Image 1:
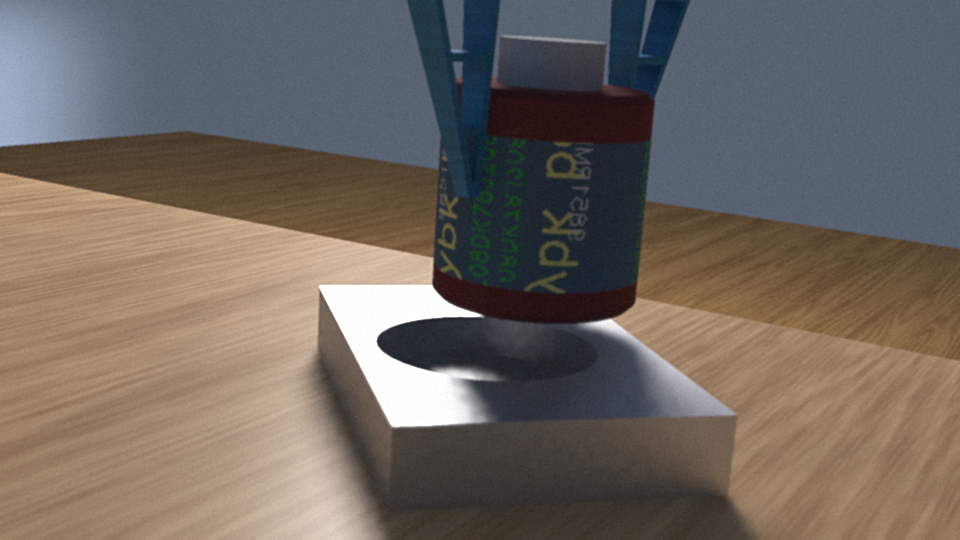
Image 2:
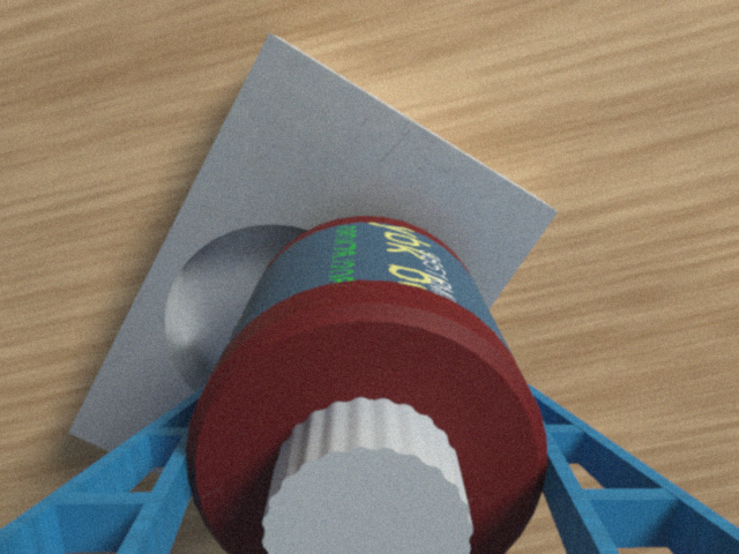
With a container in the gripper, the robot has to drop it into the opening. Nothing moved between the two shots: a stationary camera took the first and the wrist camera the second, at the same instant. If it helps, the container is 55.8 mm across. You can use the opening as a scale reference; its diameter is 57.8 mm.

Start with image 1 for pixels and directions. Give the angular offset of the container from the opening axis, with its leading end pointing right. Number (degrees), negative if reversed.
0

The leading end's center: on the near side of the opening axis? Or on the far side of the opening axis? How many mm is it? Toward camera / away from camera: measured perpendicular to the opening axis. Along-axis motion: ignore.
21 mm to the far side

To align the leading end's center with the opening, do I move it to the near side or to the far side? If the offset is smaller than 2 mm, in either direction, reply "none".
near side
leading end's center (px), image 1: [532, 298]
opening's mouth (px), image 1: [486, 345]
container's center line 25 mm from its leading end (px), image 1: [539, 208]
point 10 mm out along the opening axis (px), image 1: [489, 308]
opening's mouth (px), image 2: [277, 333]
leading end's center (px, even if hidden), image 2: [366, 326]
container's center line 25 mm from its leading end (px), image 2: [366, 375]
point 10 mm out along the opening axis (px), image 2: [271, 349]
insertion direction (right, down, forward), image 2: [-0.01, -0.32, 0.95]
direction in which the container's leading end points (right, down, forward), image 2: [-0.01, -0.32, 0.95]
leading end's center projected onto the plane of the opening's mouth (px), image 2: [366, 313]
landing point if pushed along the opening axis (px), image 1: [530, 327]

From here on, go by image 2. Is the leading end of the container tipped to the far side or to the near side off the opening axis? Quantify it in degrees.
0 deg
